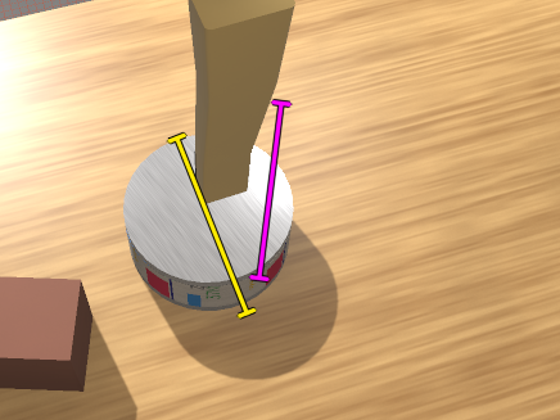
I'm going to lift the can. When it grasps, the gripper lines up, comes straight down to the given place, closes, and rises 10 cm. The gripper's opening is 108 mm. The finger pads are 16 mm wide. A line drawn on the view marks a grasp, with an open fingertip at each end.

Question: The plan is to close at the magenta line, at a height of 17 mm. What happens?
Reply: A finger hits the can on the way in.
